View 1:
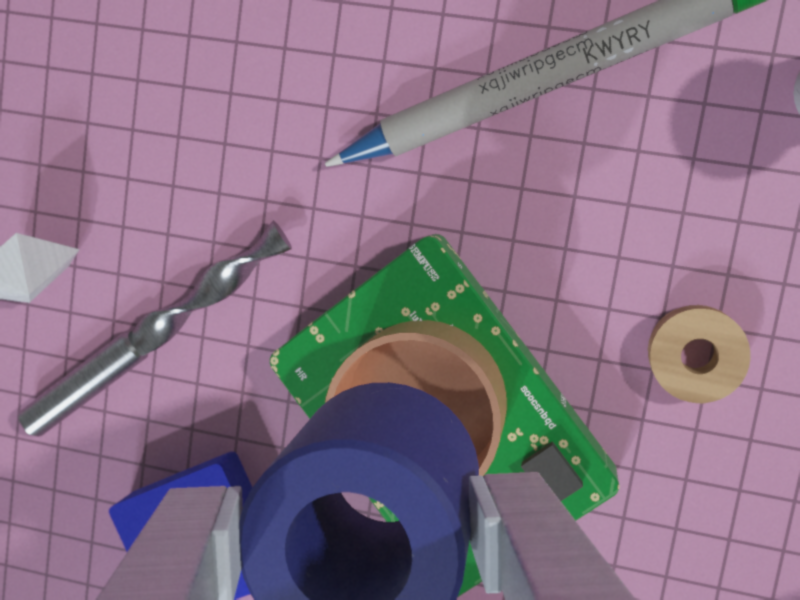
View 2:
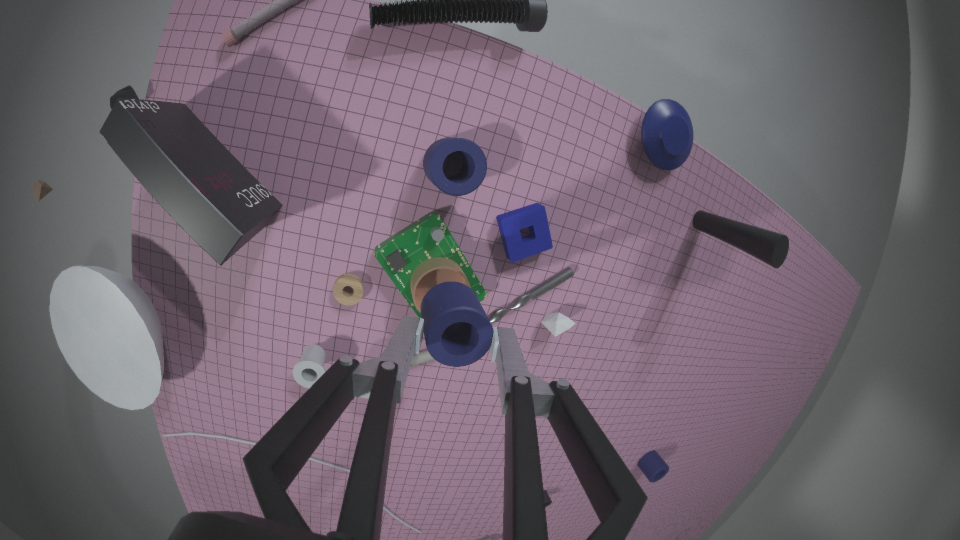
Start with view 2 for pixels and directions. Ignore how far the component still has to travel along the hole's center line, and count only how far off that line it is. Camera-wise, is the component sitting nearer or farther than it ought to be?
nearer
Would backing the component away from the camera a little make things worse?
No
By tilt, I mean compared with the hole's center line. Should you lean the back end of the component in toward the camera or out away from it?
away
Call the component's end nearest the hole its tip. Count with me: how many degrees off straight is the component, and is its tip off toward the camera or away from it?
2 degrees, away from the camera.
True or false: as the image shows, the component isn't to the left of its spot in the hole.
True
